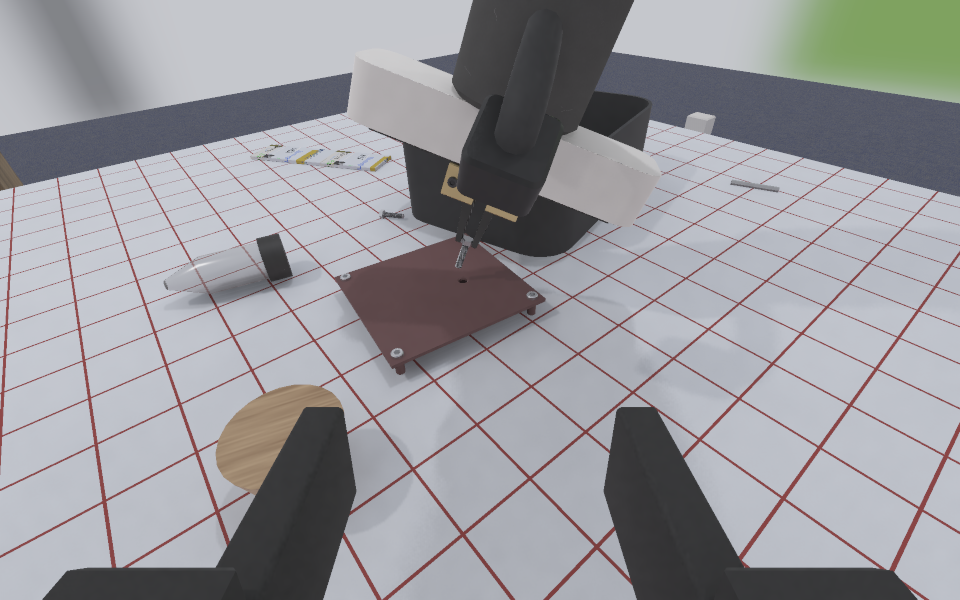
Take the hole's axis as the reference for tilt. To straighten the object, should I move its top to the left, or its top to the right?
Top to the left
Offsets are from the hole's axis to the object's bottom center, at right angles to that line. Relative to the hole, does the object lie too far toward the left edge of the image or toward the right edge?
It lies too far toward the left edge.
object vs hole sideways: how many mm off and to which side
2 mm, left
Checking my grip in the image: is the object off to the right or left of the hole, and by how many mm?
Left, 2 mm
